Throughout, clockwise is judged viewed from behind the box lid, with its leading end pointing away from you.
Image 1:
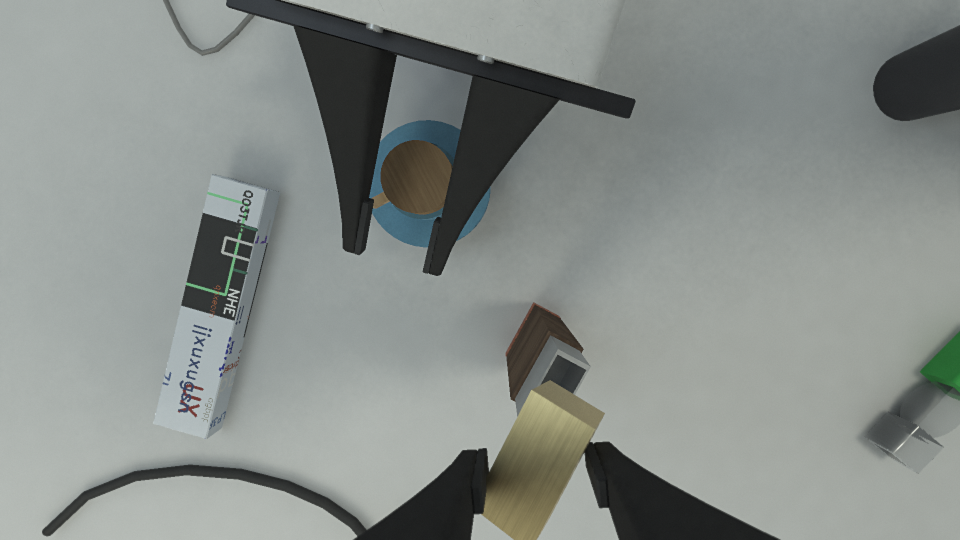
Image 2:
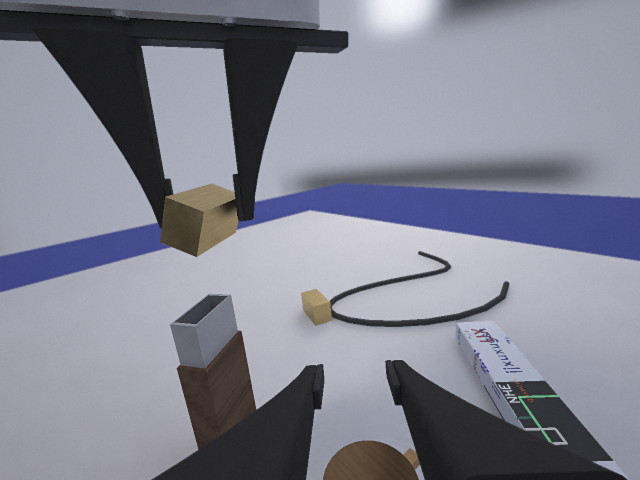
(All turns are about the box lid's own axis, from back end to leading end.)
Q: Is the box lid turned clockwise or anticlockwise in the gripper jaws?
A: Clockwise

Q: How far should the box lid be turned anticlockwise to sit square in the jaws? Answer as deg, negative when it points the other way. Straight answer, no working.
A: 33.1
